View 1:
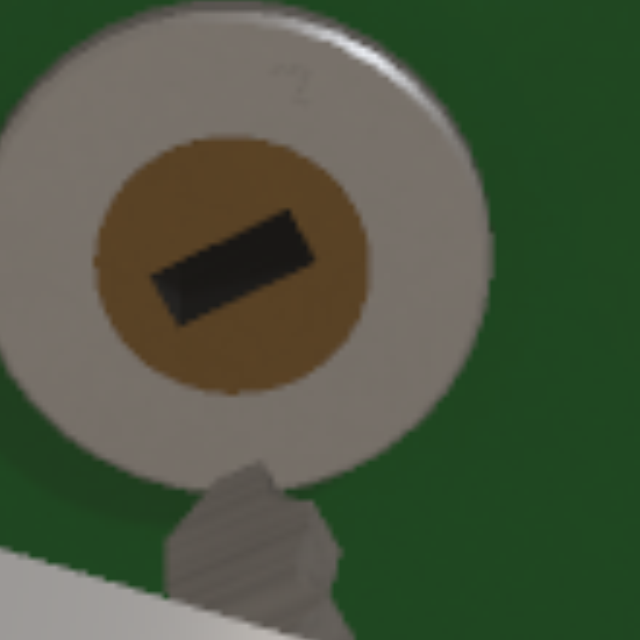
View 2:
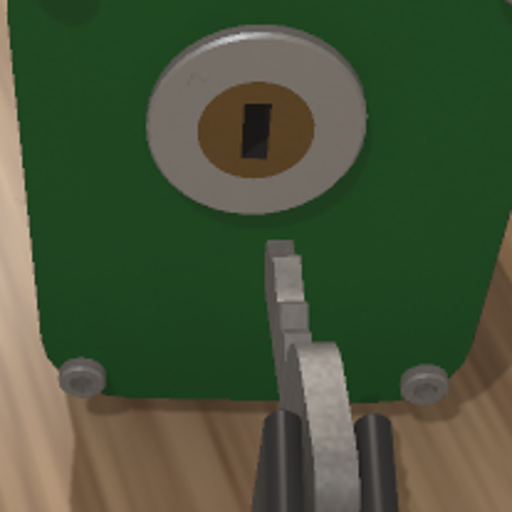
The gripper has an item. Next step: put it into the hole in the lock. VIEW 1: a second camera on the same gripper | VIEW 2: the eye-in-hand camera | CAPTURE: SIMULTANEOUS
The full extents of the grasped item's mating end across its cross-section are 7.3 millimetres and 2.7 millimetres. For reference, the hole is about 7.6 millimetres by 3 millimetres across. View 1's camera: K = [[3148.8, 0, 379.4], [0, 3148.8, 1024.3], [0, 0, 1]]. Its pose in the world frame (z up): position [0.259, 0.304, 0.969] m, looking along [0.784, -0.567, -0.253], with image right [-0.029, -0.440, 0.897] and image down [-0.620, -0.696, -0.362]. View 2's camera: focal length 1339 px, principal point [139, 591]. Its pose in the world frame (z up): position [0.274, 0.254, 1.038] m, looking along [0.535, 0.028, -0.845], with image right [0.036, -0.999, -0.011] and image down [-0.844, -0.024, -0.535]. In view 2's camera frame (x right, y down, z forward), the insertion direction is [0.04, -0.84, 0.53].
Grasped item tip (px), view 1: [253, 493]
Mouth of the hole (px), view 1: [232, 268]
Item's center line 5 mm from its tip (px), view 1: [257, 558]
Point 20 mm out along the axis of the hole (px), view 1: [229, 469]
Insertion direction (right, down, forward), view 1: [-0.03, -0.62, 0.78]
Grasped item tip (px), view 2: [278, 247]
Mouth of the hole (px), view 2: [255, 131]
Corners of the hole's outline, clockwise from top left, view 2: [244, 103], [271, 103], [267, 159], [240, 158]
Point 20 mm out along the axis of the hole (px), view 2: [258, 257]
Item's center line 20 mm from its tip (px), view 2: [299, 392]
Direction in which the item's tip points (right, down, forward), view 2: [-0.05, -0.84, 0.53]
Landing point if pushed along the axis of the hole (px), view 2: [275, 131]
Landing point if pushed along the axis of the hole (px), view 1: [254, 306]
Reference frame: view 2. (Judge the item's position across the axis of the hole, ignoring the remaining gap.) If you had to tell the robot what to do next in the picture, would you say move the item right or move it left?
I'd say move it left.
